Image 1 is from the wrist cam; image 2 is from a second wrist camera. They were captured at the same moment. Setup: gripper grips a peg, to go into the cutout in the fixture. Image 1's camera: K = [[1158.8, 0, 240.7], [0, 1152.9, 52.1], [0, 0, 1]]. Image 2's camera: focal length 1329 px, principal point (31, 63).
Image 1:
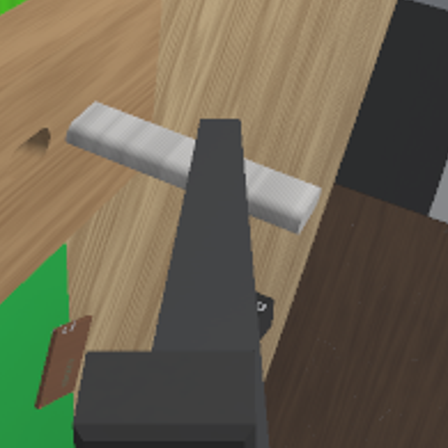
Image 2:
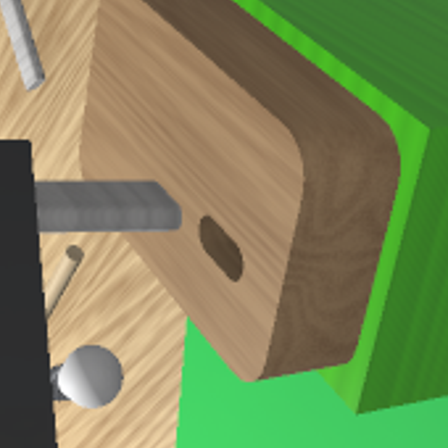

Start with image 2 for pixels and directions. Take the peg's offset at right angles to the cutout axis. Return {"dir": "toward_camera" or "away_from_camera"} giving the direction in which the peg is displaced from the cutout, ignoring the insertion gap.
{"dir": "away_from_camera"}
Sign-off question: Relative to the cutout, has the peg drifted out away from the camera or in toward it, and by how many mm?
Out away from the camera, 10.8 mm
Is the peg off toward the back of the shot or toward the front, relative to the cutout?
Toward the back
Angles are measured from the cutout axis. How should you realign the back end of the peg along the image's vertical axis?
Tilt it down
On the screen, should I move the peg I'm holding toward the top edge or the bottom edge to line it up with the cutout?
bottom
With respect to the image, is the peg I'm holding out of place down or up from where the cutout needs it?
up
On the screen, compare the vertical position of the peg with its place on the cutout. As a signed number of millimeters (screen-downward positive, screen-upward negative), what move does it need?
+7.0 mm
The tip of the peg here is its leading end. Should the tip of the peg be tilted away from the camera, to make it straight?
No
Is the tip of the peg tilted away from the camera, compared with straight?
Yes
